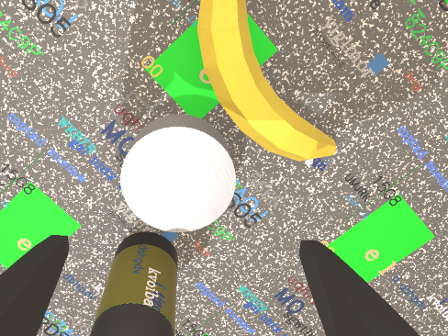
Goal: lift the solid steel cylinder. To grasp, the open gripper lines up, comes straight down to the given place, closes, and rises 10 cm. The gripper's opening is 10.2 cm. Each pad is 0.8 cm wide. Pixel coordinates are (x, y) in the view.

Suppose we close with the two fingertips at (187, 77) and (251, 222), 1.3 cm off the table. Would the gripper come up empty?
Yes.
